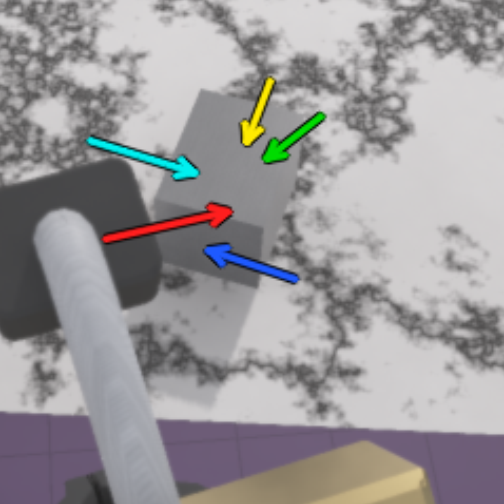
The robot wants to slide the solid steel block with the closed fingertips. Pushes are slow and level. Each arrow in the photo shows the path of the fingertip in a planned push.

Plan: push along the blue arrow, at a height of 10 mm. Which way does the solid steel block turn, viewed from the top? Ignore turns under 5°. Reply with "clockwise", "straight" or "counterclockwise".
clockwise
